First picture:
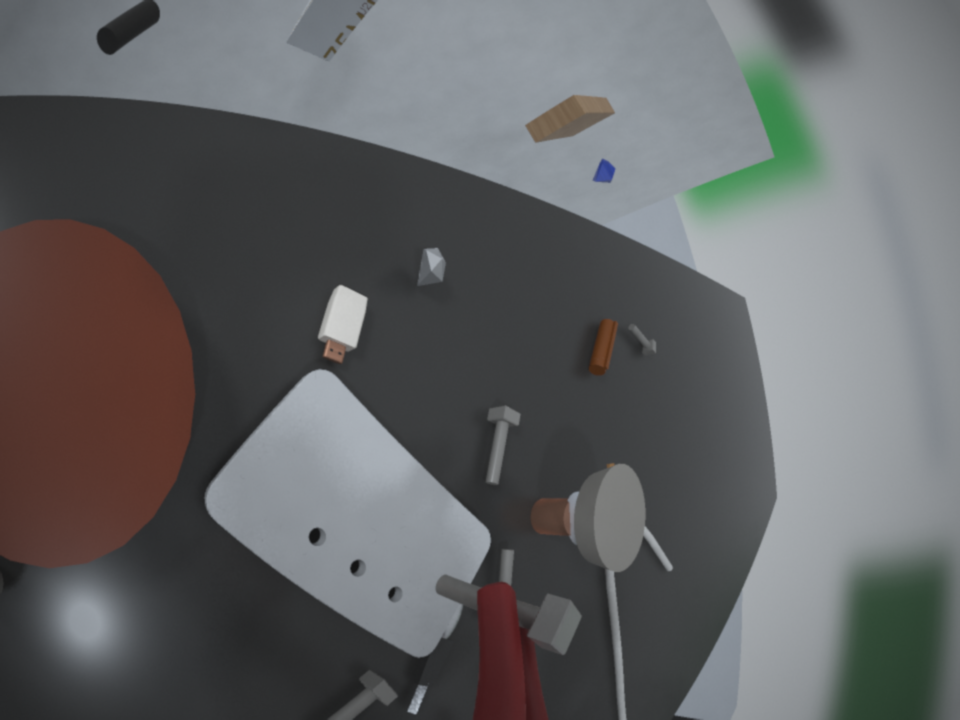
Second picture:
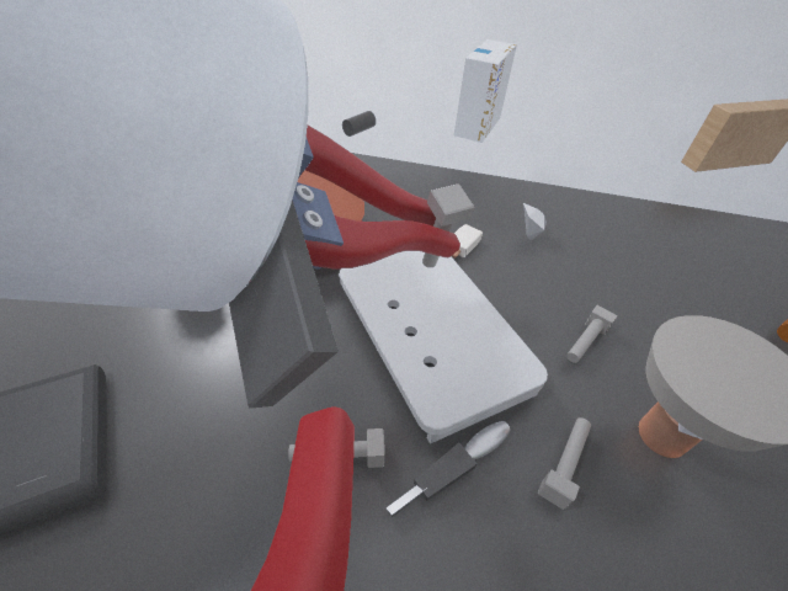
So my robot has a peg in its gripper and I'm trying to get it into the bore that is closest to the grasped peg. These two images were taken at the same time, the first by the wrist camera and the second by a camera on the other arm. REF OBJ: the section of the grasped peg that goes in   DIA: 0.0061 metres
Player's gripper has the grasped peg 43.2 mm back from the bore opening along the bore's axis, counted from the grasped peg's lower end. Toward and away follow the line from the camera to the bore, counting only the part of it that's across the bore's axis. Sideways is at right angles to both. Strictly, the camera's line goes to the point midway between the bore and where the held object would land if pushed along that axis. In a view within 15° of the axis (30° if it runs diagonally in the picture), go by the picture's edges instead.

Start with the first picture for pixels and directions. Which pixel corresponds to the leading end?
[443, 584]
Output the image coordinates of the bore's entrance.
[358, 568]
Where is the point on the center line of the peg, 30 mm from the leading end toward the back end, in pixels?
[541, 620]
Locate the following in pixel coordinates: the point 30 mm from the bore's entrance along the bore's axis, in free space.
[406, 587]
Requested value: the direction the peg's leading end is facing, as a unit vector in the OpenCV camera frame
[-0.81, -0.01, 0.59]
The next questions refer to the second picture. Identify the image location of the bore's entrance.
[410, 331]
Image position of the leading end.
[429, 261]
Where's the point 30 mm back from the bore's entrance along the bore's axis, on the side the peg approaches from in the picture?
[416, 286]
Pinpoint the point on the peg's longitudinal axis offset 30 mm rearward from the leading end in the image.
[447, 212]
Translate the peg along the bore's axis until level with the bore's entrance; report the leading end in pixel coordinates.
[419, 329]
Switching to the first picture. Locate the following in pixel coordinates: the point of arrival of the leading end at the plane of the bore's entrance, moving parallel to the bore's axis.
[366, 559]
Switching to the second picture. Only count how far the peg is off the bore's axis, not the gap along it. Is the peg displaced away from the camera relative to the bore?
Yes
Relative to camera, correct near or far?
Near
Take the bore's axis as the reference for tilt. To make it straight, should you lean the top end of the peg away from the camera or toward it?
away
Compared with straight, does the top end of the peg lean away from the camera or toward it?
toward
